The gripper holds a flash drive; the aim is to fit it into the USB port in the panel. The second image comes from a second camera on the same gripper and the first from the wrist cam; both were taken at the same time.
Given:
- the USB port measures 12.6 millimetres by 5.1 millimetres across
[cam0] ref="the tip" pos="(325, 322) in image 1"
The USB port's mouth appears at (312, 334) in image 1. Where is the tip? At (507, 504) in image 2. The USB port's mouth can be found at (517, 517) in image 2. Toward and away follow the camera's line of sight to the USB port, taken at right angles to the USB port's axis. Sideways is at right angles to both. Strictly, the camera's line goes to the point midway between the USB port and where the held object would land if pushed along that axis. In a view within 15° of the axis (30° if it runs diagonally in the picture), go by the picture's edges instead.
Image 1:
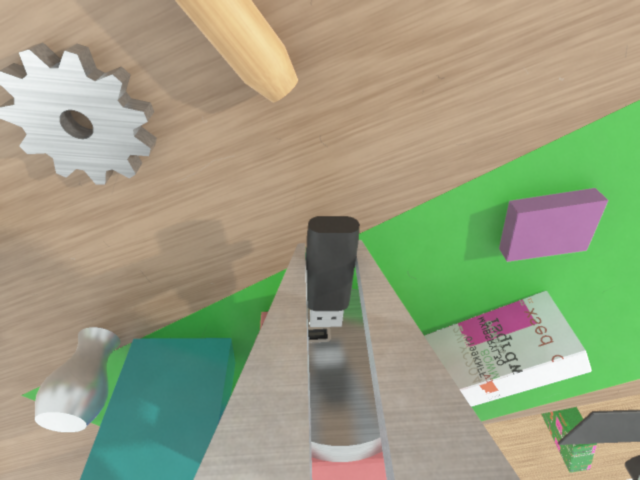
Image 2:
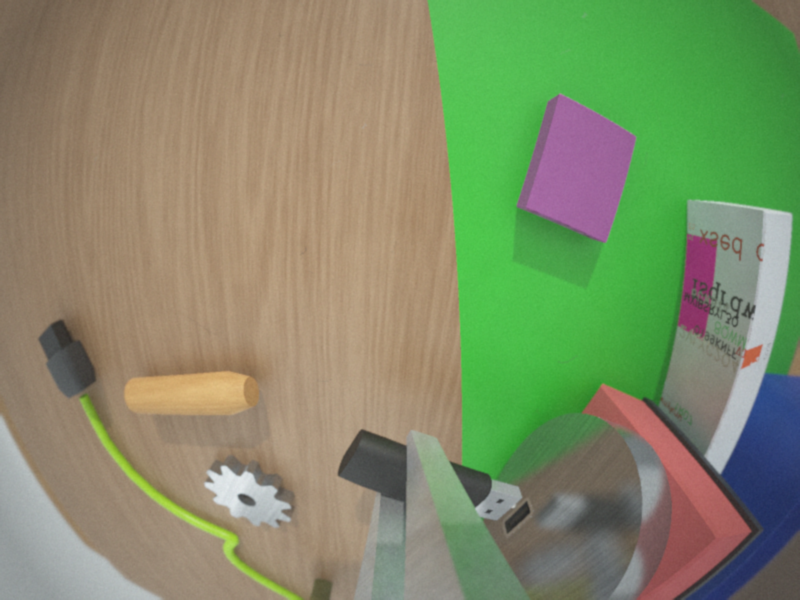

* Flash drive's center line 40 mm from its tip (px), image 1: (332, 247)
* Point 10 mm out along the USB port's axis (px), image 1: (310, 319)
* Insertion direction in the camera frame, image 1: [0.03, 0.75, 0.66]
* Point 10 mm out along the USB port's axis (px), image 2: (491, 513)
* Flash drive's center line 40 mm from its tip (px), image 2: (384, 466)
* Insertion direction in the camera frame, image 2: [0.91, 0.40, 0.09]
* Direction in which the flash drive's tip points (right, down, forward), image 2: [0.88, 0.45, 0.13]
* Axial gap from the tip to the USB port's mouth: 7.8 mm
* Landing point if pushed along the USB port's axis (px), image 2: (527, 507)
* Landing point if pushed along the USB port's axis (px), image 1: (326, 334)
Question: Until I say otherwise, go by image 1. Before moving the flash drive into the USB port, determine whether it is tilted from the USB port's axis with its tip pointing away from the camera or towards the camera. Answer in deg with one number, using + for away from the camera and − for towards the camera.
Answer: 1
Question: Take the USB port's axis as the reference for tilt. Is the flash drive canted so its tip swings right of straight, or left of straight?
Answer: Left
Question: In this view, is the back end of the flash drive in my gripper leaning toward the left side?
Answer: No
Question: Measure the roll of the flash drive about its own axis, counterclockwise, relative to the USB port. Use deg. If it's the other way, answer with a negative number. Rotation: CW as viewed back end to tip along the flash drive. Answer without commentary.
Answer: 0
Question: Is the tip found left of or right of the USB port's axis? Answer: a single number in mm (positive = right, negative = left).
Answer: 5.6
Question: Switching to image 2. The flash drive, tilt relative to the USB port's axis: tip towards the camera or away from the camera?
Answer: Away
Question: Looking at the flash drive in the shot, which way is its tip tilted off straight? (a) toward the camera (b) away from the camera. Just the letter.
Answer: b
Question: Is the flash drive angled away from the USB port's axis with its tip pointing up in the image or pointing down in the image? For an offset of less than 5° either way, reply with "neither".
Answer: neither
